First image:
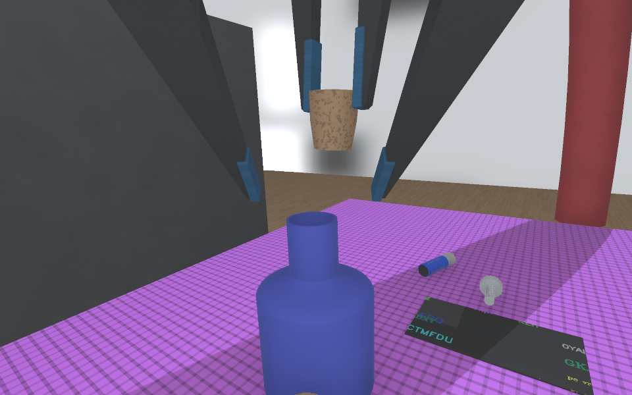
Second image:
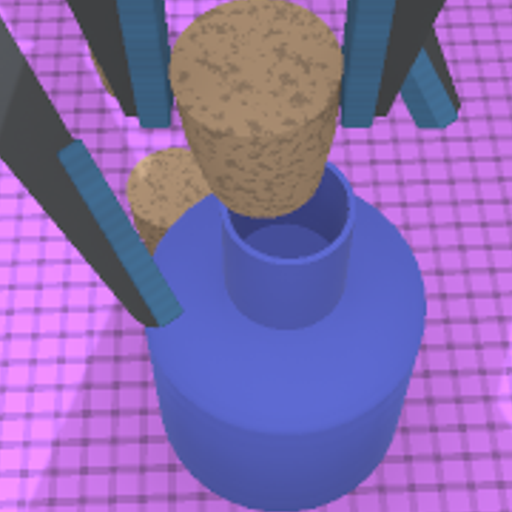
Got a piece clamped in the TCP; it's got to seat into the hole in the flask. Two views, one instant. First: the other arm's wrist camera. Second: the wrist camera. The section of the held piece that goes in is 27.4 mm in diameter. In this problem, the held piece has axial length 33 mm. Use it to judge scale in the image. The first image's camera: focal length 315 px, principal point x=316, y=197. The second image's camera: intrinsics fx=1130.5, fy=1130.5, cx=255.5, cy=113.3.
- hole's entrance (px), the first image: x=311, y=218
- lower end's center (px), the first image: x=332, y=148
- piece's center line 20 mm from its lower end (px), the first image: x=333, y=114
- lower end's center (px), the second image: x=264, y=166
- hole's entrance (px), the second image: x=288, y=204
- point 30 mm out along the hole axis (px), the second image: x=291, y=129
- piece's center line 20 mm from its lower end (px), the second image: x=259, y=107
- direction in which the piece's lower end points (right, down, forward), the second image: [0.05, 0.56, 0.82]
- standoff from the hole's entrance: 40 mm
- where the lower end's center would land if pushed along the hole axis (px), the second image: x=263, y=266
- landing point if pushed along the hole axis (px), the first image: x=334, y=213
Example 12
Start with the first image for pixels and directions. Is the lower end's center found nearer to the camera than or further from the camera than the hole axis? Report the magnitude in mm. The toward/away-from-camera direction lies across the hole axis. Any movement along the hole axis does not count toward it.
9 mm further
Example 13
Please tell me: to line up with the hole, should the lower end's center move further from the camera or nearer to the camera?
nearer
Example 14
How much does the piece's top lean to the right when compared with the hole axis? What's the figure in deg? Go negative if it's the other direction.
3
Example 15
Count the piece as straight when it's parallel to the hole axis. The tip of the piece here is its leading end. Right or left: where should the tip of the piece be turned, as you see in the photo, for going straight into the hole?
right
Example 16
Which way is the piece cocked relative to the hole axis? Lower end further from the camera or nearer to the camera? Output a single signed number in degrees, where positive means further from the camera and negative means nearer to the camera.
1
